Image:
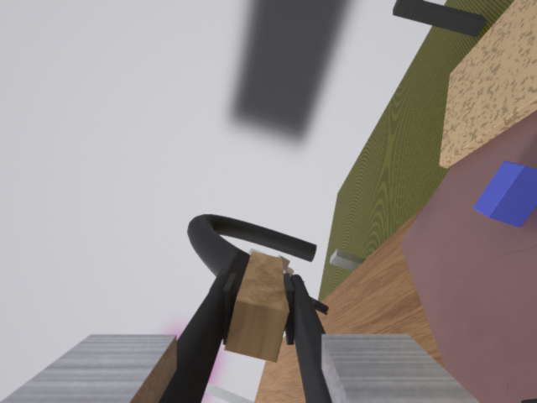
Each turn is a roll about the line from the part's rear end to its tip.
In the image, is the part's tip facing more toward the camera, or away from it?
Away
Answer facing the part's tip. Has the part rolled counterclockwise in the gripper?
Yes
